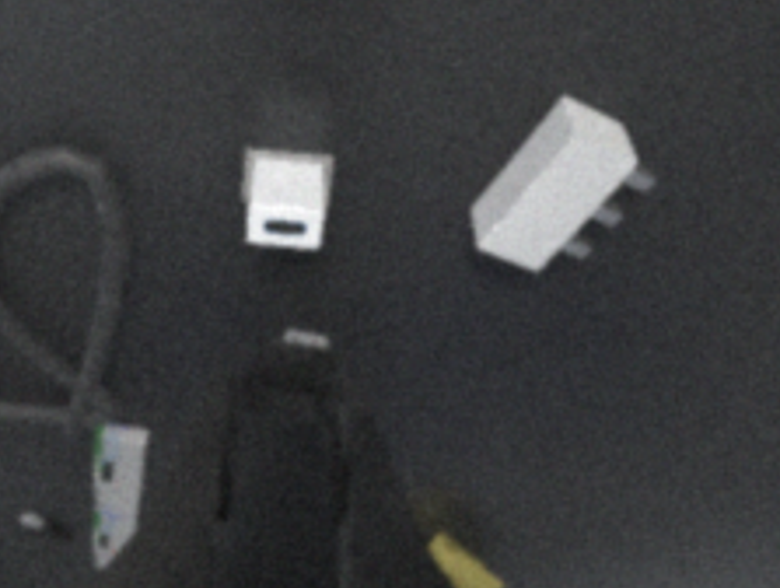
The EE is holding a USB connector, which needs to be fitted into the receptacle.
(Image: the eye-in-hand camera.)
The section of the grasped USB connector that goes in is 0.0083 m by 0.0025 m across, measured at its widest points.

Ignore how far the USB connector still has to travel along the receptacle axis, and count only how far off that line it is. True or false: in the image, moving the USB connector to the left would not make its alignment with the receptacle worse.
True

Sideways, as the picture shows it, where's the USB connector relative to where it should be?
Too far right

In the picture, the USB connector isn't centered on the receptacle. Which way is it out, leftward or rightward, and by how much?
Rightward, 5.1 mm

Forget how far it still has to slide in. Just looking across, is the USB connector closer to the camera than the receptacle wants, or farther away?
farther away

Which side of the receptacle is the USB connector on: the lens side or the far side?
the far side

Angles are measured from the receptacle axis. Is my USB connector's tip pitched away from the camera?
Yes.

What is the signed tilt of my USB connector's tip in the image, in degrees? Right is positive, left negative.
11°

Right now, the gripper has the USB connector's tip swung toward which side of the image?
Right
